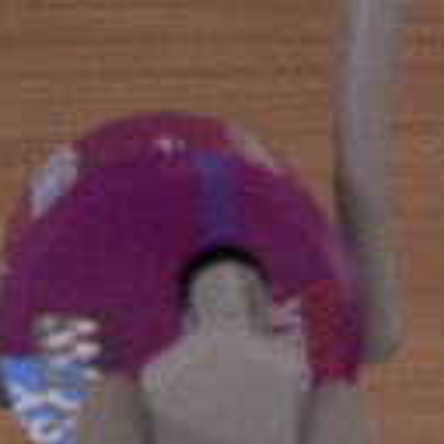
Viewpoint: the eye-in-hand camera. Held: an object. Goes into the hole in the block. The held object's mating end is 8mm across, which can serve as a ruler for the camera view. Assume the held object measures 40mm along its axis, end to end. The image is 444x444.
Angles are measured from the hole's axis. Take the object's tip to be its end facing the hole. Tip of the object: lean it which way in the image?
Left
